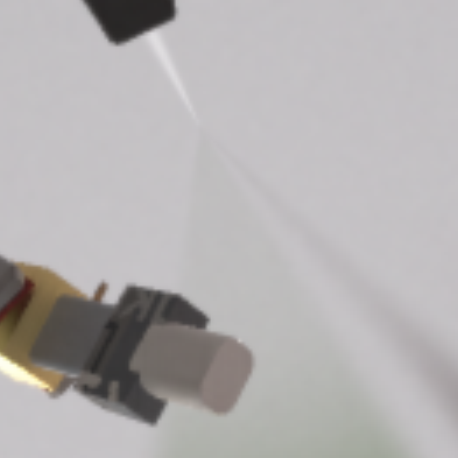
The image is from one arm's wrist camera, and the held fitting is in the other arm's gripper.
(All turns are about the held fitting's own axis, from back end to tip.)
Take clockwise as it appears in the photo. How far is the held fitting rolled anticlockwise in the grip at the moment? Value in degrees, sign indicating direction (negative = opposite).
12.7
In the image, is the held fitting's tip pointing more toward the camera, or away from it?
toward
